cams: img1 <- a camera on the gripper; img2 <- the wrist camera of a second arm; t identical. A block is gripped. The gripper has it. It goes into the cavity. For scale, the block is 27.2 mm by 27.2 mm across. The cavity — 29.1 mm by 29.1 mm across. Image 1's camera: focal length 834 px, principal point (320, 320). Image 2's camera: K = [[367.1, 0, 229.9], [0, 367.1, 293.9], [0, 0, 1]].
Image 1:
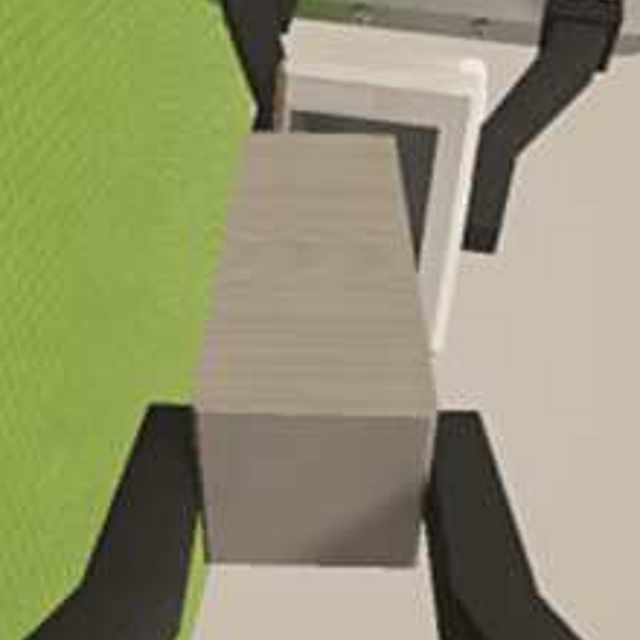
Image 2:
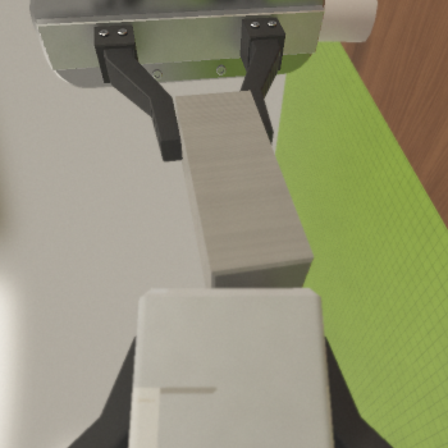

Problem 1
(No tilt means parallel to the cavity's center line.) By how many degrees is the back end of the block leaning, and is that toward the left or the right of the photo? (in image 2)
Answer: 11.5°, toward the left.
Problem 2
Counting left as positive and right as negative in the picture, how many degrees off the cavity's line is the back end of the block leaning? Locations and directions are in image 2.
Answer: 11.5°
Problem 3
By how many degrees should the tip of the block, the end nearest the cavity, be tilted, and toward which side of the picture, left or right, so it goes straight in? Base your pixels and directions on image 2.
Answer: 11.5° to the left
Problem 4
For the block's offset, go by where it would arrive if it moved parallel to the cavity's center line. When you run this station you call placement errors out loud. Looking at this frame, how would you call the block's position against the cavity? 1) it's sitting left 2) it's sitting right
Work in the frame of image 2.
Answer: 2
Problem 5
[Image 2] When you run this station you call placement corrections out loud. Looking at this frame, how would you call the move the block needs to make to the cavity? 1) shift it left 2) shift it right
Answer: 1
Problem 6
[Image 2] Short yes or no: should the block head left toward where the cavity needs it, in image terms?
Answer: Yes
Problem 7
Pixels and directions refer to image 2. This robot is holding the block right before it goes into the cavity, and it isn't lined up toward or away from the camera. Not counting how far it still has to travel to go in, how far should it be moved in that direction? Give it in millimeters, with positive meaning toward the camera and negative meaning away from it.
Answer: +1 mm
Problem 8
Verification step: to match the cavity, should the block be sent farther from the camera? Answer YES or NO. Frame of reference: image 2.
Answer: NO
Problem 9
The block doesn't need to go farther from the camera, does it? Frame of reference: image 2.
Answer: No, it doesn't.
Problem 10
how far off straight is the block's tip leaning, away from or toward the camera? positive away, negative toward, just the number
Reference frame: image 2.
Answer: -12.5°
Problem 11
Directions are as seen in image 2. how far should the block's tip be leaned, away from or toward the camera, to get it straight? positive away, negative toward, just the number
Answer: +12.5°
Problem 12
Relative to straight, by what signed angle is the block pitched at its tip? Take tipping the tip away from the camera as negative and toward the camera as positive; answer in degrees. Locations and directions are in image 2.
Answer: +12.5°
